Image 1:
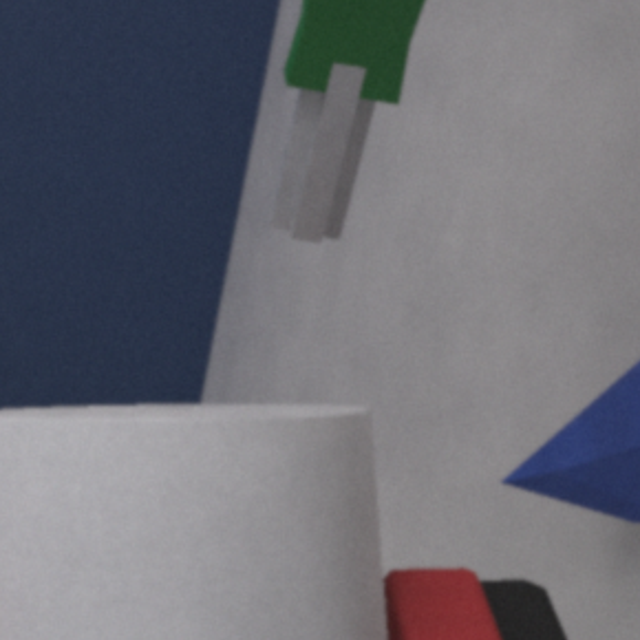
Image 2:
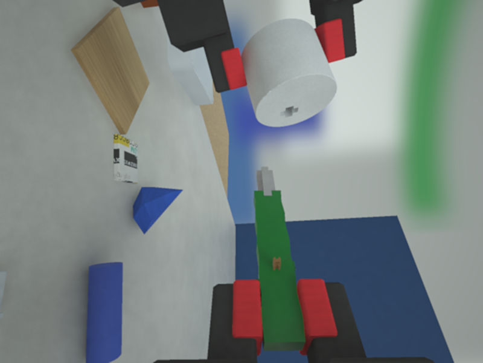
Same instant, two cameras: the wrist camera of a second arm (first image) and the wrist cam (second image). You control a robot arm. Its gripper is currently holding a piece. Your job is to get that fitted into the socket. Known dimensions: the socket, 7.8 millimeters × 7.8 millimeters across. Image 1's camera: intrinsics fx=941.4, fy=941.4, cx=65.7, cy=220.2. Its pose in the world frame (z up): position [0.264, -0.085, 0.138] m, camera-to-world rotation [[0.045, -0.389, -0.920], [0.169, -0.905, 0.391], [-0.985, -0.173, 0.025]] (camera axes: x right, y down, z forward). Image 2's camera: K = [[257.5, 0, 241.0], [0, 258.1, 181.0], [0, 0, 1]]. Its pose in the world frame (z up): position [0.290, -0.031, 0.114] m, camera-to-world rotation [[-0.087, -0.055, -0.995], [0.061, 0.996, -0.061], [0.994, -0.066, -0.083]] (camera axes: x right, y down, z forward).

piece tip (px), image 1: (303, 228)
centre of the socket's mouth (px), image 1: (181, 408)
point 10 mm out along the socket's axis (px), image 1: (177, 296)
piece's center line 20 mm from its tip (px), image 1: (348, 47)
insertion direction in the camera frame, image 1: [0.02, 0.99, -0.17]
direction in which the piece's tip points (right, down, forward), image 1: [-0.13, 0.91, 0.38]
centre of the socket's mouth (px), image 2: (289, 112)
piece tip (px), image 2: (264, 172)
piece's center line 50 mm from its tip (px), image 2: (275, 272)
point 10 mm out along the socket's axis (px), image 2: (296, 132)
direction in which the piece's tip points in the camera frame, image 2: [0.00, -0.65, 0.76]
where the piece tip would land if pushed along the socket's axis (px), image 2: (254, 137)
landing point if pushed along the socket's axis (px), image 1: (314, 401)
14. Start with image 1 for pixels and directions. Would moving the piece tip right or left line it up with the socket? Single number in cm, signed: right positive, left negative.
-1.26
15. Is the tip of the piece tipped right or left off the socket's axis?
left
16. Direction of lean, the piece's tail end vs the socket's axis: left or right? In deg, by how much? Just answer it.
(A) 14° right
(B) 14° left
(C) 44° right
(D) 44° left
A
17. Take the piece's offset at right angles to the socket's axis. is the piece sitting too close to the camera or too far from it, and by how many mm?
too far from the camera, 18.3 mm
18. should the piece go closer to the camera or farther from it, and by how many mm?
closer to the camera, 18.3 mm
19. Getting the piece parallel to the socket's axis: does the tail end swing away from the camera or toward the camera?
away
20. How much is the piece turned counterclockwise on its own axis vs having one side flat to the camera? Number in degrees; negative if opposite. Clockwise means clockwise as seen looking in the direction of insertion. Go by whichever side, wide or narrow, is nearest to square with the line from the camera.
8
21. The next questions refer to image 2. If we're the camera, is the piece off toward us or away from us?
away from us
